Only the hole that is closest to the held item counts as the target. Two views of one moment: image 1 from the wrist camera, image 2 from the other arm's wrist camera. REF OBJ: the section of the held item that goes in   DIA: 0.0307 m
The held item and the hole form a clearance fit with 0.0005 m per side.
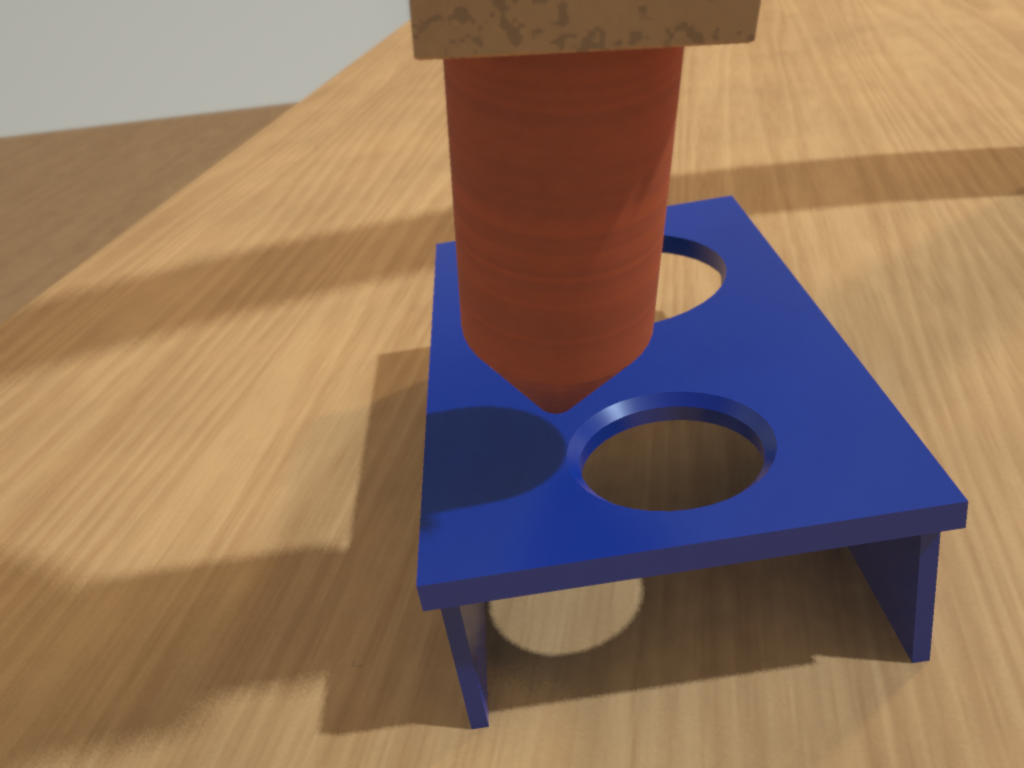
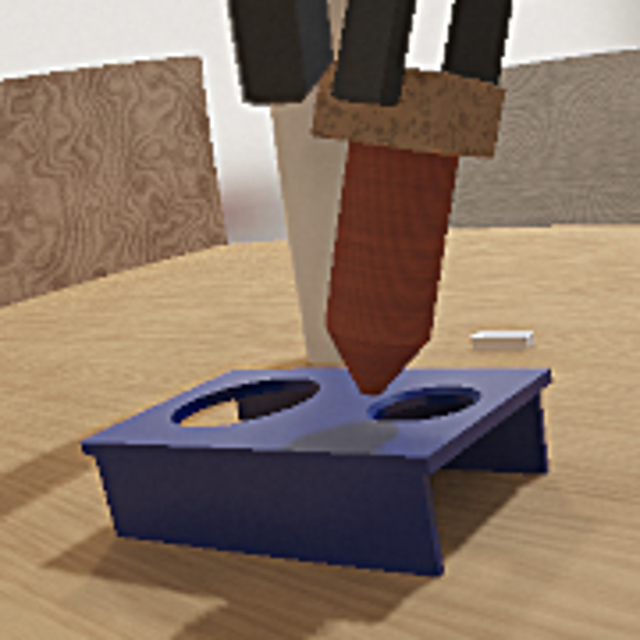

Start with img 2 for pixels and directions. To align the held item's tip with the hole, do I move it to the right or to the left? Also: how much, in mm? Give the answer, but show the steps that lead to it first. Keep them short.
Tip at [370, 392], hole at [423, 403]
Gap along the axis ≈ 8.9 mm
Pushed straight in, it lands at [375, 421]
Its miss has a component of 50.7 px to the left
Scale that way ≈ 3.35 px/mm
Offset = 50.7 / 3.35 = 15.1 mm
Final answer: Right, 15.1 mm

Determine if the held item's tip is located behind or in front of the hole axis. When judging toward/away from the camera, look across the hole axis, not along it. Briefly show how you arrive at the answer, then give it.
Img 2: tip at [370, 392], hole at [423, 403]
Img 1: tip at [555, 400], hole at [669, 446]
Let g be the gap along the axis, d the offset away from img 2's camera, and s the offset to the right in img 2
s ≈ -15.1 mm
In img 2 it looks 5.3 mm out along the axis: 0.96 g + 0.27 d + 0.01 s = 5.3
In img 1 it looks -18.7 mm across the axis (right is positive): 0.74 d + 0.67 s = -18.7
Solving: g = 8.9 mm, d = -11.6 mm
Final answer: In front

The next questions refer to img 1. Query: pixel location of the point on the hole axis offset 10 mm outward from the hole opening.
[665, 396]

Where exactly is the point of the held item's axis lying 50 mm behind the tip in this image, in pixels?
[560, 140]

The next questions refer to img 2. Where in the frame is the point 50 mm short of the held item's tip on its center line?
[393, 220]

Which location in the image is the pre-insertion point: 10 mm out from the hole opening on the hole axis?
[419, 371]

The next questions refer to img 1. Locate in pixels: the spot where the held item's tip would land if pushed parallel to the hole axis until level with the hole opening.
[562, 443]

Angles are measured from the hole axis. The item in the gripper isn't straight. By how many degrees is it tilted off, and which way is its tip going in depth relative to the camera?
13°, tip away from the camera
